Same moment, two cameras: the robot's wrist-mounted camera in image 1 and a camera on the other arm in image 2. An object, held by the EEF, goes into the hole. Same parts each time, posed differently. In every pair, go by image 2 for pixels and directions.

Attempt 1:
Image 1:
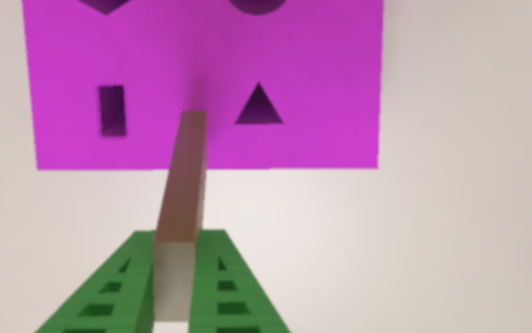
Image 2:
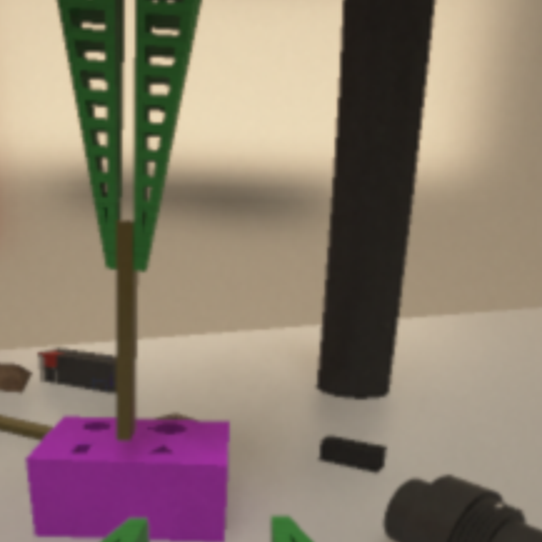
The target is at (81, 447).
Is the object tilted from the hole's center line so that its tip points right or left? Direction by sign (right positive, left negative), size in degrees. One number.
-3
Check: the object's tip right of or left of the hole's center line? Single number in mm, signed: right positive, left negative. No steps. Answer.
19.8
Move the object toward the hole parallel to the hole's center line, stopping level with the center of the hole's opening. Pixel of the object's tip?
(126, 453)

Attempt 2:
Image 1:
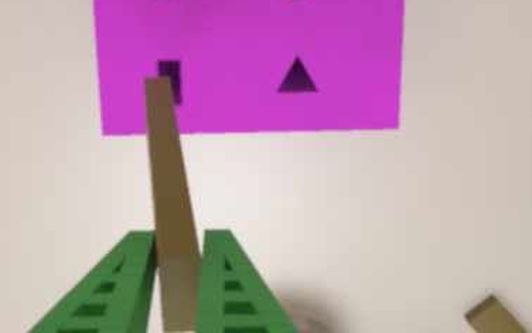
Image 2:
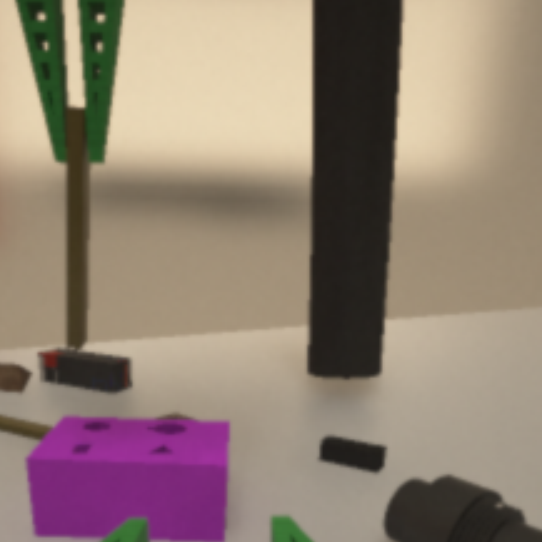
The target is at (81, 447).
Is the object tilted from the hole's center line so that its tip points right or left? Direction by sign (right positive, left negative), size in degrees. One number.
-4
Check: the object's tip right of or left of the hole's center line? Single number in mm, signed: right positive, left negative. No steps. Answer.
1.3
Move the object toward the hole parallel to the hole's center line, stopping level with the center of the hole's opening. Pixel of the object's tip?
(84, 444)

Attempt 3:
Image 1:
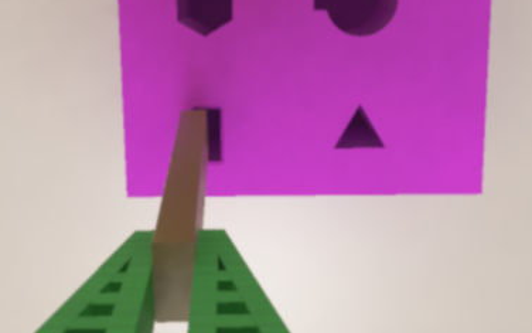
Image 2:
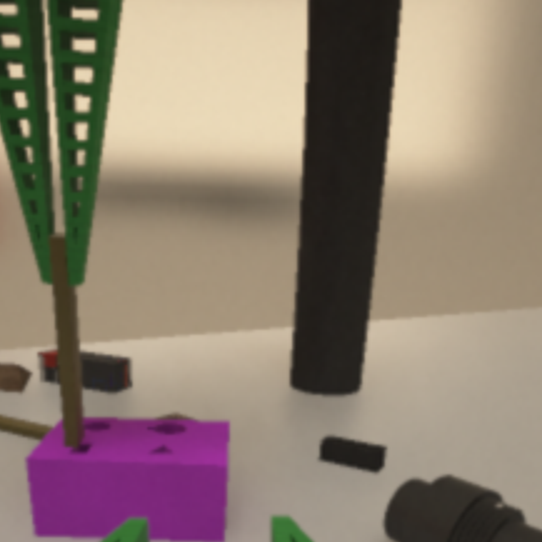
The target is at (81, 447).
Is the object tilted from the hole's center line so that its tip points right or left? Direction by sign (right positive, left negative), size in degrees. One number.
-1
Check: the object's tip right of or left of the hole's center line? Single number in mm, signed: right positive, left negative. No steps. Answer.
-2.8
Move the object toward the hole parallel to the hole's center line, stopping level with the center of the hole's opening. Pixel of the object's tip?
(75, 447)

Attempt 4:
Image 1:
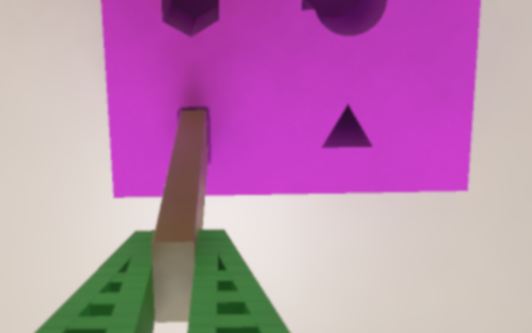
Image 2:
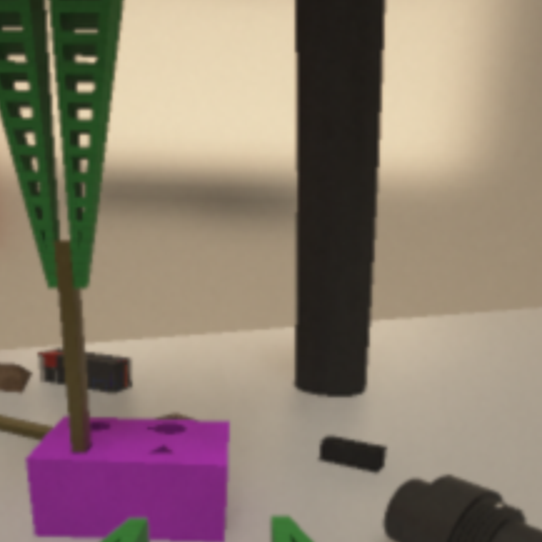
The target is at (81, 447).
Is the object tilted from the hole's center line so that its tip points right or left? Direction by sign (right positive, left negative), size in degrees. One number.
0
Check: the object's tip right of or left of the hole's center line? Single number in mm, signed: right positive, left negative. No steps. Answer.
0.0
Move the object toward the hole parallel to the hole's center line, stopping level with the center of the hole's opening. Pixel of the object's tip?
(81, 447)

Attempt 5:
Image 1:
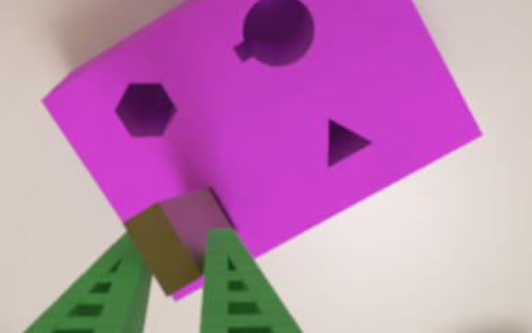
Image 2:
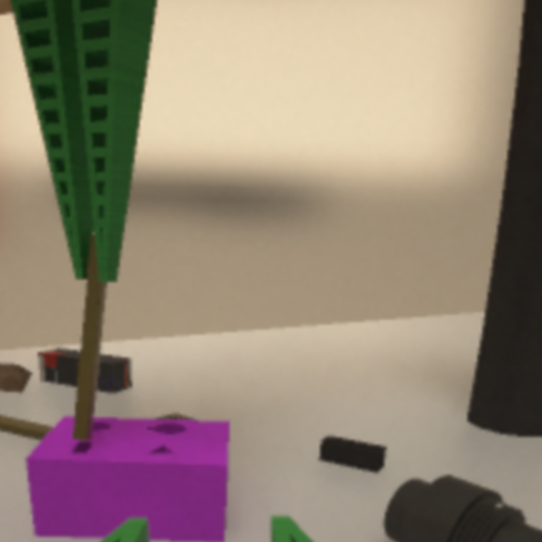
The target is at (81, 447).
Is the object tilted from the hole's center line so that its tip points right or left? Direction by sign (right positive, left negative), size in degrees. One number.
-9
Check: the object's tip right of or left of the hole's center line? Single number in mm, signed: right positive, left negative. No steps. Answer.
0.5
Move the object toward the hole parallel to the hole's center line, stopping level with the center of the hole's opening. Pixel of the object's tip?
(82, 446)

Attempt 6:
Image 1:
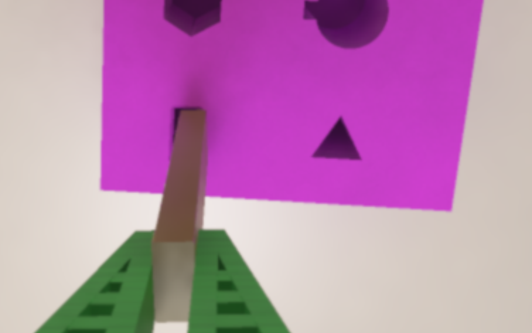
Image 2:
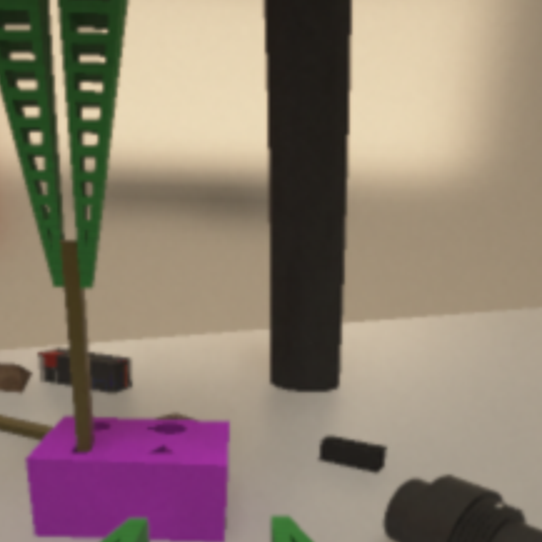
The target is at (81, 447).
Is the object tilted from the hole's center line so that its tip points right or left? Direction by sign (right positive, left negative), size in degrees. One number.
0
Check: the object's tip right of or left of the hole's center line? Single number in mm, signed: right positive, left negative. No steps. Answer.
2.0
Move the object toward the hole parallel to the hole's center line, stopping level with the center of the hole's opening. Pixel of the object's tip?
(86, 448)
